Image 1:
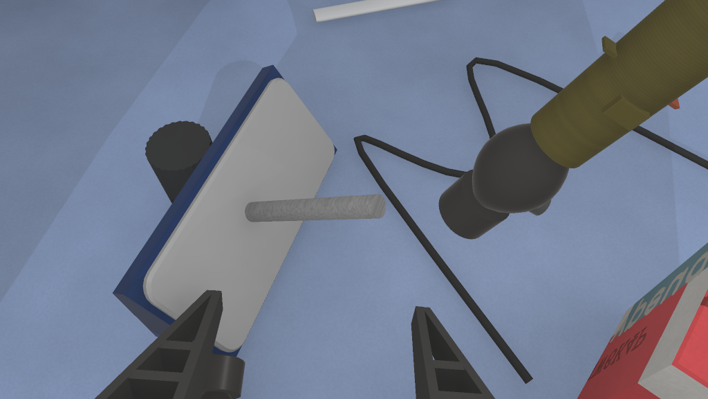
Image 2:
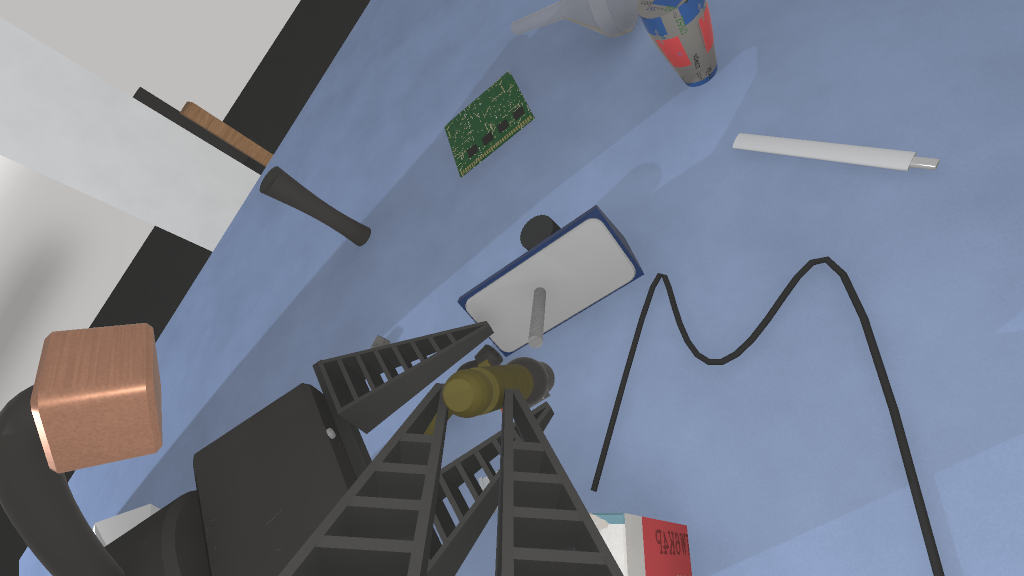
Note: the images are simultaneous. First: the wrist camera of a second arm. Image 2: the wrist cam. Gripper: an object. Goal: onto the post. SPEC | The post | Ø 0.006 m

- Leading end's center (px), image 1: (461, 214)
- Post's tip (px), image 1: (379, 206)
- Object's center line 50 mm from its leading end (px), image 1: (658, 60)
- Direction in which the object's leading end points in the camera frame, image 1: [-0.43, 0.48, 0.76]
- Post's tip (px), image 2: (535, 342)
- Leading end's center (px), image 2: (538, 378)
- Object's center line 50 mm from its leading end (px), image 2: (493, 387)
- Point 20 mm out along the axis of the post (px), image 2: (532, 370)
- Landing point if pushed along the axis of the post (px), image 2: (540, 348)
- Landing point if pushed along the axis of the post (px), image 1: (386, 216)

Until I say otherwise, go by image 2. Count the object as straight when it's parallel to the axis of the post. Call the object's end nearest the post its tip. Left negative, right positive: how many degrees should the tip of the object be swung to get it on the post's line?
-15°

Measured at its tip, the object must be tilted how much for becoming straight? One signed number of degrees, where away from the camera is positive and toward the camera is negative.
-32°

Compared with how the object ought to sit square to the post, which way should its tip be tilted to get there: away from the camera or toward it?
Toward it

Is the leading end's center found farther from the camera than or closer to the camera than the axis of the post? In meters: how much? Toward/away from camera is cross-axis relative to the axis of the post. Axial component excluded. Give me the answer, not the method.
Farther, 0.0031 m

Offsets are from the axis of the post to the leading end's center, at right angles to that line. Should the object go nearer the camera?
Yes

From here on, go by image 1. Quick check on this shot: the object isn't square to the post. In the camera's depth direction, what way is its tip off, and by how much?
Away from the camera, 23°
